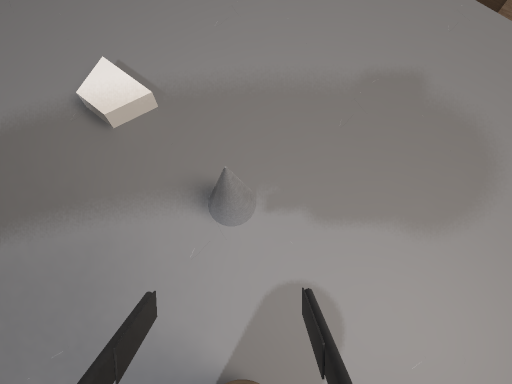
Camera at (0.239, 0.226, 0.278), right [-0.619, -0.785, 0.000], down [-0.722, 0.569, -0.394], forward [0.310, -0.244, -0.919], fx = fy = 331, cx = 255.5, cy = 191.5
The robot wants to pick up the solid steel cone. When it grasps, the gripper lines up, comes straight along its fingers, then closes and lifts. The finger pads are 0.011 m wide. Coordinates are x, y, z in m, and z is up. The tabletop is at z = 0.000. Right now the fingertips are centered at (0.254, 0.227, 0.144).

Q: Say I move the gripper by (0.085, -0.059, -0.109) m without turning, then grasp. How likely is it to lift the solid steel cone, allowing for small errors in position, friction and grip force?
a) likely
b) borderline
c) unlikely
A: b

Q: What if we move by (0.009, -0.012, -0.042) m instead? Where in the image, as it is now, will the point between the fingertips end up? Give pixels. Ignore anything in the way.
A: (243, 281)

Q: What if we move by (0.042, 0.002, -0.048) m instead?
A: (188, 250)
